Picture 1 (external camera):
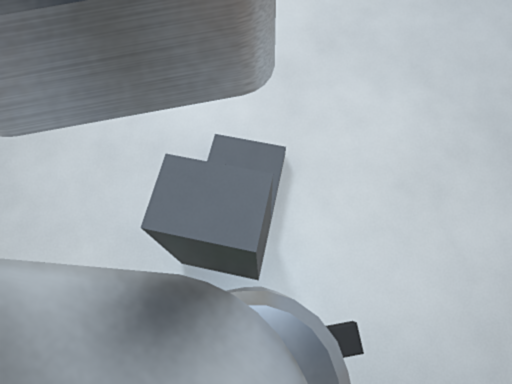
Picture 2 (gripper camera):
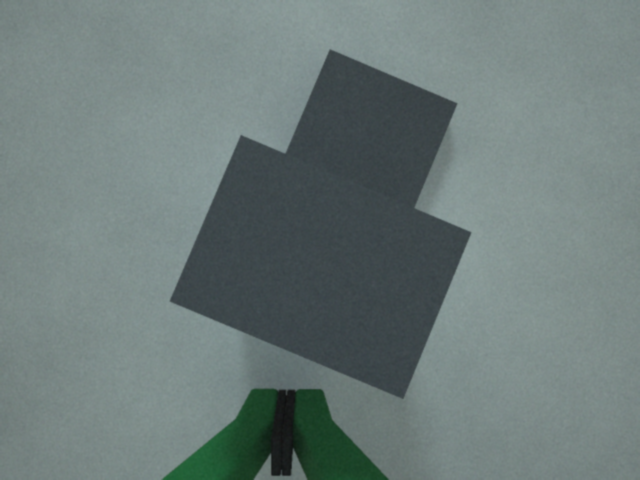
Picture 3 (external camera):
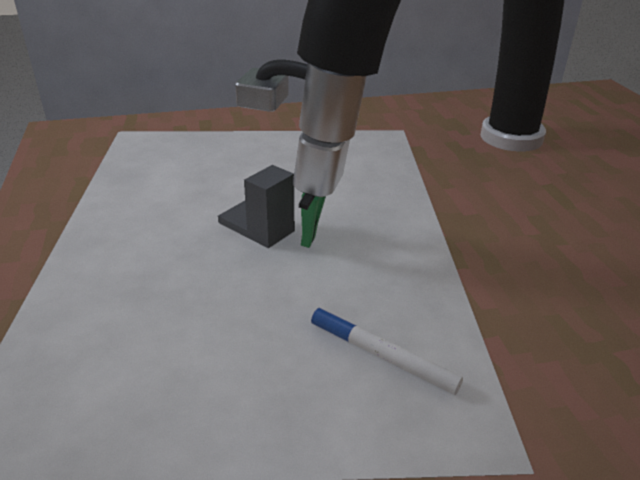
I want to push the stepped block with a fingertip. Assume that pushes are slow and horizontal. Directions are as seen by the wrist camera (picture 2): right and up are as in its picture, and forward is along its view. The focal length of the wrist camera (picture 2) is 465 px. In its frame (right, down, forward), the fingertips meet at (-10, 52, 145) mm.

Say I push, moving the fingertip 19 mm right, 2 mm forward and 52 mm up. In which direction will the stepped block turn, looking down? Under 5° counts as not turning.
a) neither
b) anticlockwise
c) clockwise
b

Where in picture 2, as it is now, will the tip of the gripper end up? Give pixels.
(348, 237)

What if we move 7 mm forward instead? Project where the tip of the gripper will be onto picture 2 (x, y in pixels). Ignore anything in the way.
(288, 397)

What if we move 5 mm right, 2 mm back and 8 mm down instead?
(303, 432)
